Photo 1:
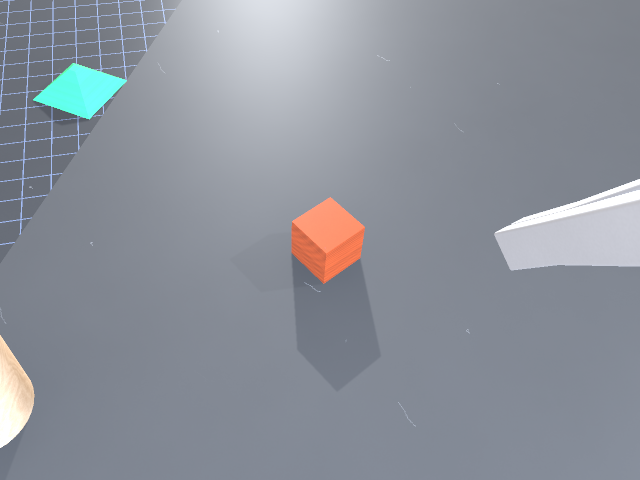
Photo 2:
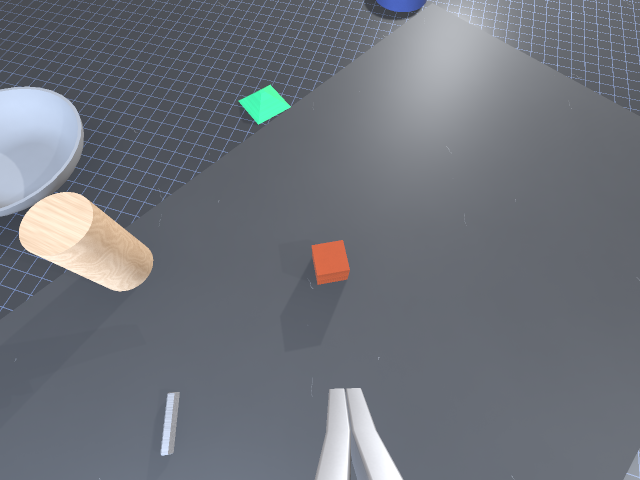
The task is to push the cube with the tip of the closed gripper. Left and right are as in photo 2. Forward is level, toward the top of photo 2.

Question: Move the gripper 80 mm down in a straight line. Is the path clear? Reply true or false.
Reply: true
